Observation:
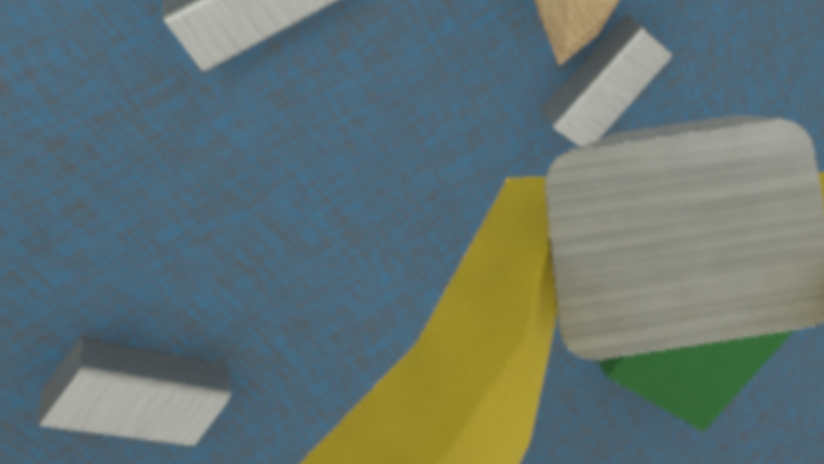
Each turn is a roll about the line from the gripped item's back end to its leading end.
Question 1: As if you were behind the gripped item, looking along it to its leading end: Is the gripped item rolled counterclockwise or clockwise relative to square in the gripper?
counterclockwise
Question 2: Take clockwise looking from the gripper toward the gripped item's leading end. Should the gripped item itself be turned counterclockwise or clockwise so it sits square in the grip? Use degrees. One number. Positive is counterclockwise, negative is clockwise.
-7.2
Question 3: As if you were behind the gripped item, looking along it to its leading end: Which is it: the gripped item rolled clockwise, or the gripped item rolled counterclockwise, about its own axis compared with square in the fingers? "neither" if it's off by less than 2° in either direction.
counterclockwise
